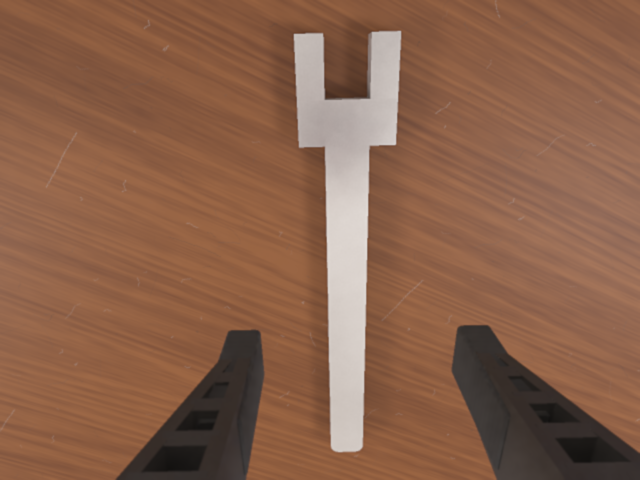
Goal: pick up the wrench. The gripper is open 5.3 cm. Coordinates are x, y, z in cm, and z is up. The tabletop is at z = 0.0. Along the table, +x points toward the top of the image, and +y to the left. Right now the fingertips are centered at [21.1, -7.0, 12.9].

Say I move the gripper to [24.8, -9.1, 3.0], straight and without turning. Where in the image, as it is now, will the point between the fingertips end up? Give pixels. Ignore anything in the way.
[385, 151]

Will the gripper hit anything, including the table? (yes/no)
no
